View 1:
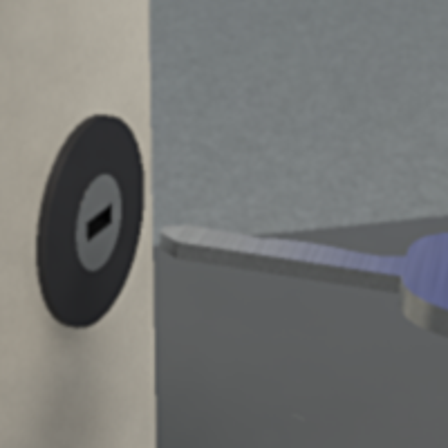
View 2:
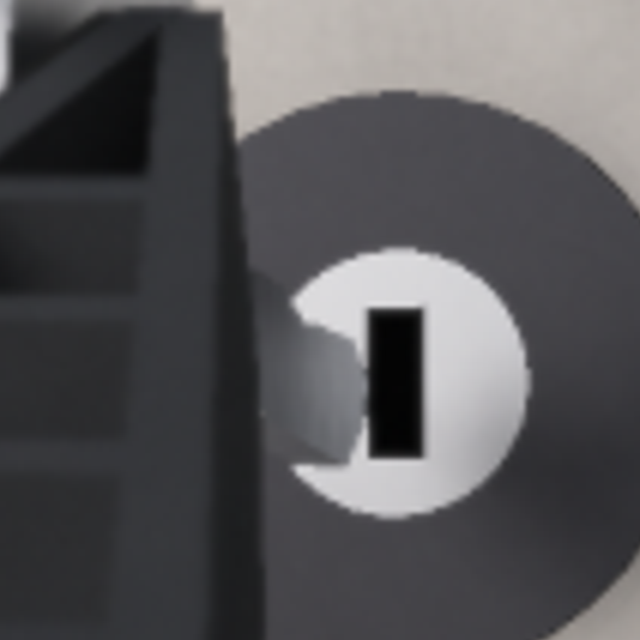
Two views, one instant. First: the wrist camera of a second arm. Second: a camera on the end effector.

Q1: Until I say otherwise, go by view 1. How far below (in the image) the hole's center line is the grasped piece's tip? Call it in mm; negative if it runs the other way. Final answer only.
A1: 0.5
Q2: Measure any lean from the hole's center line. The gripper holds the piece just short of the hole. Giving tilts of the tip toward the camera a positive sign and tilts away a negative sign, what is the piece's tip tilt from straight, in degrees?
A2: +7.4°
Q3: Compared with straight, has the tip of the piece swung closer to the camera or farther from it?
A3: closer
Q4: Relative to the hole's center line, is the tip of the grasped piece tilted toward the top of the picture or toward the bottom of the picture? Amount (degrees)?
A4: 1.1 deg down
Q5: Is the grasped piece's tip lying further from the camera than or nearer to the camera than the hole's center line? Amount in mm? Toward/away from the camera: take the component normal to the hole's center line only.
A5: 1.1 mm nearer
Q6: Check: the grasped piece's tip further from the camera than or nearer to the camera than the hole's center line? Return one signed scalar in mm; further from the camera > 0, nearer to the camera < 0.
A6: -1.1
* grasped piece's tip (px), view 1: (162, 237)
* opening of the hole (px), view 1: (99, 222)
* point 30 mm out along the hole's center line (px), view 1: (323, 260)
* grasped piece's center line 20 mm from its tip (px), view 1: (320, 261)
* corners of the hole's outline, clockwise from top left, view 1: (85, 222), (111, 202), (112, 222), (86, 242)
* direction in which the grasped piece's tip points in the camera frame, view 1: [-0.94, -0.13, 0.32]
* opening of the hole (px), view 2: (396, 383)
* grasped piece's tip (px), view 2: (341, 402)
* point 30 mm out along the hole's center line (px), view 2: (203, 356)
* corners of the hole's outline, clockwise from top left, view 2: (365, 308), (424, 306), (426, 458), (367, 459)
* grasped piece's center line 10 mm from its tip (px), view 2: (286, 366)
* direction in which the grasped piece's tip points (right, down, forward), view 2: [-0.01, 0.18, 0.98]
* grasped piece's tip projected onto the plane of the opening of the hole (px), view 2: (395, 408)
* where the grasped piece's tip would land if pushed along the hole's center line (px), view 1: (94, 225)
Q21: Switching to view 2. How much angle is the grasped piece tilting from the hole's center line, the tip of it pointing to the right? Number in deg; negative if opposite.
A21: -2.0
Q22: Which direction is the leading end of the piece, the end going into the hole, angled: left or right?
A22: left
